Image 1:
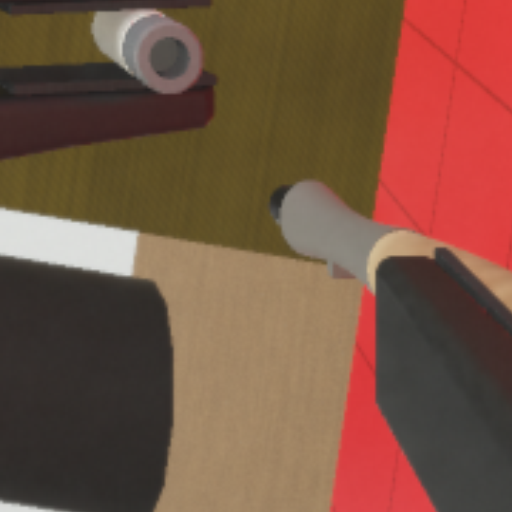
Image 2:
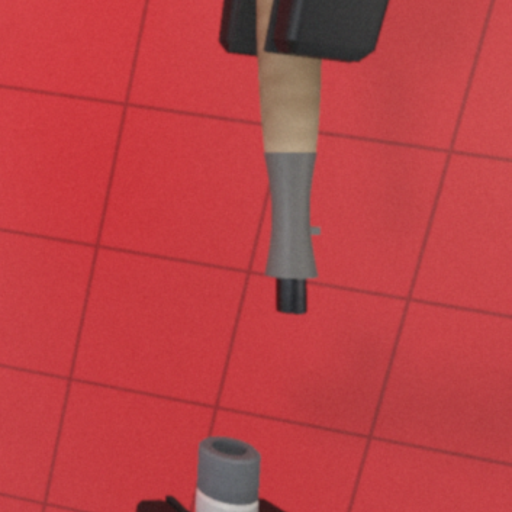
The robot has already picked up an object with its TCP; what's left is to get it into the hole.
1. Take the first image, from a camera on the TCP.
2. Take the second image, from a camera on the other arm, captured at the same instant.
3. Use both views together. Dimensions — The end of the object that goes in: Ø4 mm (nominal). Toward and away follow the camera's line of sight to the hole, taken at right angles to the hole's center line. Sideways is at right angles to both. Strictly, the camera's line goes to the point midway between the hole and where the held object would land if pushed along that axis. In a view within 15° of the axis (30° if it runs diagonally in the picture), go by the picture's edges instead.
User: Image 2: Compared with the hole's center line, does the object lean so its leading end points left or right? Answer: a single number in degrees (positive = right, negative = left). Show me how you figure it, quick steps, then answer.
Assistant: Leading end at (291, 311)
30 mm back along its center line: (289, 106)
If it were straight, that would be at (303, 107)
The difference has a component of 13.4 px left
At about 8.01 px/mm, that's 13.4 / 8.01 = 1.7 mm
Its rear end leans asin(1.7 / 30) = 3° that way, so its leading end points right
Answer: 3
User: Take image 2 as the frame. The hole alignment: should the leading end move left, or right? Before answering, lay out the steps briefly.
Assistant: Leading end at (291, 311), hole at (229, 447)
Gap along the axis ≈ 17.4 mm
Pushed straight in, it lands at (284, 425)
Its miss has a component of 54.6 px right
Scale that way ≈ 7.96 px/mm
Offset = 54.6 / 7.96 = 6.9 mm
Answer: Left
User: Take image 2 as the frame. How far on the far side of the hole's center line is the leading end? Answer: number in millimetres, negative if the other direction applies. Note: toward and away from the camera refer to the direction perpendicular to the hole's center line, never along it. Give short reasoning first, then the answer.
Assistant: Image 2: leading end at (291, 311), hole at (229, 447)
Image 1: leading end at (287, 204), hole at (169, 58)
Let g be the gap along the axis, d the offset away from image 2's camera, and s the offset to the right in image 2
s ≈ 6.9 mm
In image 2 it looks 20.6 mm out along the axis: 0.91 g + 0.41 d - 0.01 s = 20.6
In image 1 it looks 16.5 mm out along the axis: 0.28 g + 0.96 d + 0.07 s = 16.5
Solving: g = 17.5 mm, d = 11.6 mm
Answer: 11.6
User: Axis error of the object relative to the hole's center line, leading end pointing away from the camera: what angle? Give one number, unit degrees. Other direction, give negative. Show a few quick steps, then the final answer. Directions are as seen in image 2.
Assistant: If it were straight, the object would be seen about 74° from end-on
It's seen about 80° from end-on
Its rear end leans 80 - 74 = 6° farther from the camera, so its leading end points closer to the camera
Answer: -6
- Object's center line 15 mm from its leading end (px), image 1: (357, 244)
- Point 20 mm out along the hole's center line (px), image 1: (220, 90)
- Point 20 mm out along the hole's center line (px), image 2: (236, 309)
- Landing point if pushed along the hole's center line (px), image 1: (236, 165)
